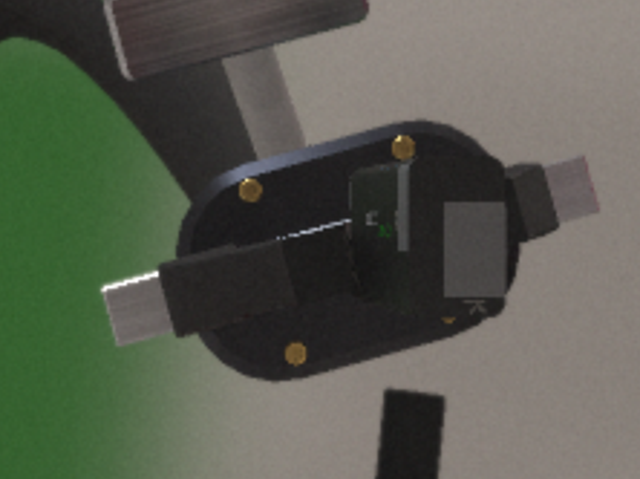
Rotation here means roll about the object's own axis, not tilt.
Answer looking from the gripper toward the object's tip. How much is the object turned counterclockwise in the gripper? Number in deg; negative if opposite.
15
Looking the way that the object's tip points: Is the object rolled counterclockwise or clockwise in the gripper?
counterclockwise
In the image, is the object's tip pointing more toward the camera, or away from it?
toward
